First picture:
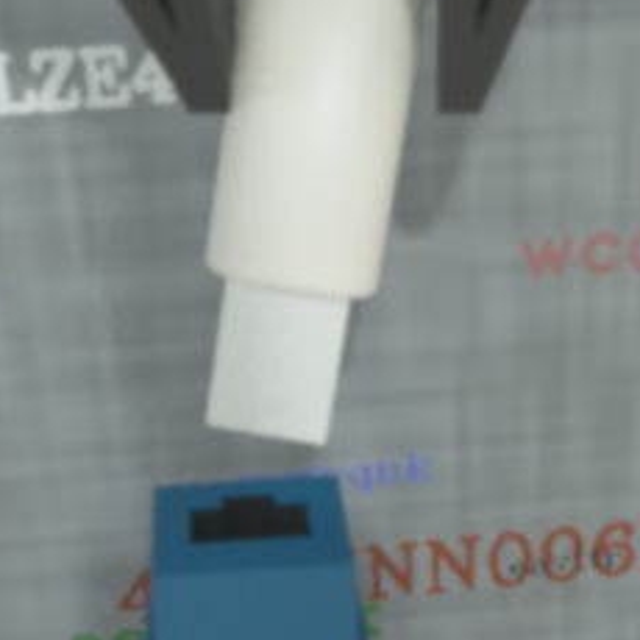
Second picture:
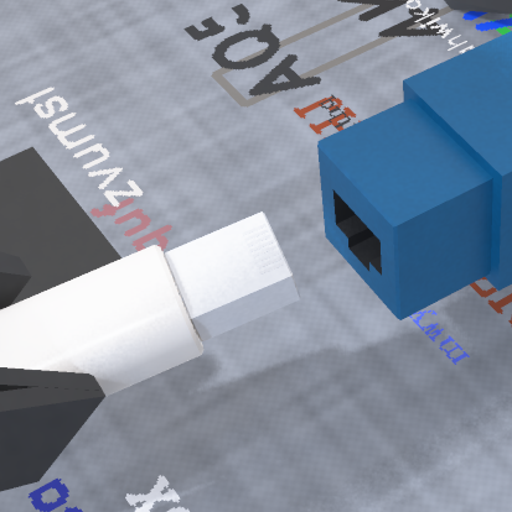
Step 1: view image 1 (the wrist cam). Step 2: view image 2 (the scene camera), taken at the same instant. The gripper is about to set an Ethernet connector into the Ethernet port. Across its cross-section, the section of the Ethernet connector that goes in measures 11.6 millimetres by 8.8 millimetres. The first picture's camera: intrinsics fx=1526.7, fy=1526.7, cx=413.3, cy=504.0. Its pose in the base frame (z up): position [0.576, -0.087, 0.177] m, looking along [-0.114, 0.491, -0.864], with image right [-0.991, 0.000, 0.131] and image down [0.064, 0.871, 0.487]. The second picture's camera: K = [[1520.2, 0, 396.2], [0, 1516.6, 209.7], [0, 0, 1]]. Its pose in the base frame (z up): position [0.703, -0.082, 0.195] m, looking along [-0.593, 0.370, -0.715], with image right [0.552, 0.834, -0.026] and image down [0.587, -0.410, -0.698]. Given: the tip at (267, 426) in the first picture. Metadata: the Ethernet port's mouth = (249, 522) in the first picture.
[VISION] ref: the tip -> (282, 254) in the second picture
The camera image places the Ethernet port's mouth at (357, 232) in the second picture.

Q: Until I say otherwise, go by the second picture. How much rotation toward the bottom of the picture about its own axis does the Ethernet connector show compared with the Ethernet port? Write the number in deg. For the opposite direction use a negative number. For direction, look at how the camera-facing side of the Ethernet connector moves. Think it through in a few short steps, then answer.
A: Across its tip, its midline runs from (268, 223) to (297, 287)
Matched to the Ethernet port, that would run from (269, 226) to (296, 284)
So it's rolled about 8° toward the bottom of the picture
So: +8
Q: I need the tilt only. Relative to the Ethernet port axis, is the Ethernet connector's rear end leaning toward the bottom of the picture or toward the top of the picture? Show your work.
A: Tip at (282, 254)
30 mm back along its center line: (79, 341)
If it were straight, that would be at (85, 350)
The difference has a component of 11.2 px toward the top of the picture
At about 7.46 px/mm, that's 11.2 / 7.46 = 1.5 mm
Its rear end leans asin(1.5 / 30) = 3° that way, so its tip points toward the bottom of the picture
So: Up
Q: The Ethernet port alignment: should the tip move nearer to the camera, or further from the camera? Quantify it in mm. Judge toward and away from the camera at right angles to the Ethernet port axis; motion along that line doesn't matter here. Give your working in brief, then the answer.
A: The second picture: tip at (282, 254), Ethernet port at (357, 232)
The first picture: tip at (267, 426), Ethernet port at (249, 522)
Let g be the gap along the axis, d the offset away from the second picture's camera, and s the offset downward in the second picture
s ≈ -1.8 mm
In the second picture it looks 10.7 mm out along the axis: 0.94 g + 0.34 d = 10.7
In the first picture it looks 2.3 mm across the axis (right is positive): 0.63 d - 0.77 s = 2.3
Solving: g = 10.9 mm, d = 1.5 mm
So: Nearer, 1.5 mm
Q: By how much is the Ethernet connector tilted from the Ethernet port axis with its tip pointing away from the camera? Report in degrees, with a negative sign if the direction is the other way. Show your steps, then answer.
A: If it were straight, the Ethernet connector would be seen about 73° from end-on
It's seen about 88° from end-on
Its rear end leans 88 - 73 = 15° further from the camera, so its tip points nearer to the camera
So: -15
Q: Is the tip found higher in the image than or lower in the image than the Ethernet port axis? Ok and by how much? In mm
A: Higher, 1.8 mm
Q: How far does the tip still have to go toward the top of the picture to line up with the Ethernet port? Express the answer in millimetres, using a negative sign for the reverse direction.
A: -1.8
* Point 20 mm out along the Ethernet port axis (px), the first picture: (238, 342)
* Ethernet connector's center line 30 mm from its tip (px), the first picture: (315, 120)
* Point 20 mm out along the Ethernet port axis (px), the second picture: (232, 293)
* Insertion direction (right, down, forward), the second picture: [0.83, -0.41, 0.37]
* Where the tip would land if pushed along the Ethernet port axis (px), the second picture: (348, 222)
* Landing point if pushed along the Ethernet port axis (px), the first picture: (272, 521)
